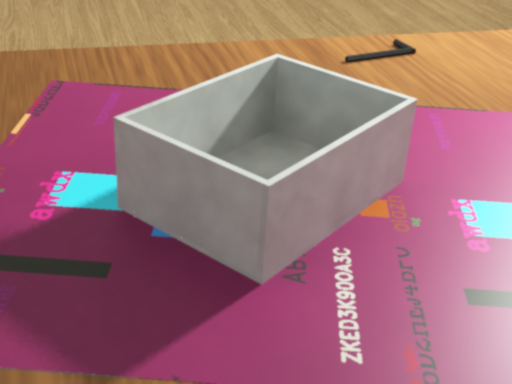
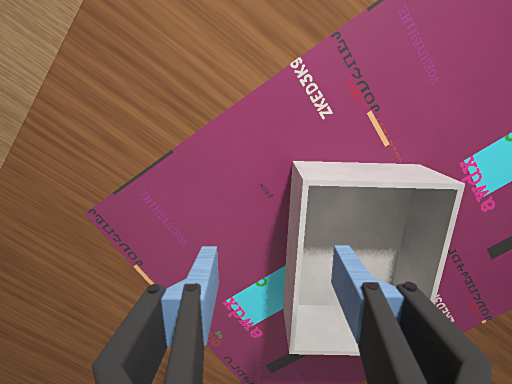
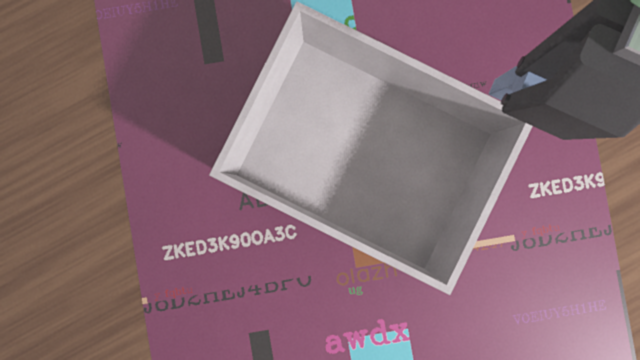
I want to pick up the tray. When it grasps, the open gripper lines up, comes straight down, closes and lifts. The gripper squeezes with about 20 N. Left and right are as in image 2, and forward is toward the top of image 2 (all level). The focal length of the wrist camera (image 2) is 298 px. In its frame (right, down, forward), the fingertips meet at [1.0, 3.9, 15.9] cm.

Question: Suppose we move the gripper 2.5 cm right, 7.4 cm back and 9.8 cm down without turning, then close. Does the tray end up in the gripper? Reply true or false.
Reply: true

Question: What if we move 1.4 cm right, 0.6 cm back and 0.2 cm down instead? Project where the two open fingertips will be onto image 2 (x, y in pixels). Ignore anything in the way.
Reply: [244, 273] and [355, 272]

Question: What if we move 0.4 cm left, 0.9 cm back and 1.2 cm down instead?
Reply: [213, 267] and [318, 266]

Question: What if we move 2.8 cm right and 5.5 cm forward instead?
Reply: [272, 164] and [400, 163]

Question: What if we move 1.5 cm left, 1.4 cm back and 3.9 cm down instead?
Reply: [203, 252] and [294, 251]

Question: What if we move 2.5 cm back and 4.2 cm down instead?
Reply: [226, 264] and [314, 263]

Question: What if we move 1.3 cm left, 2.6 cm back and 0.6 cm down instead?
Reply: [199, 300] and [304, 299]
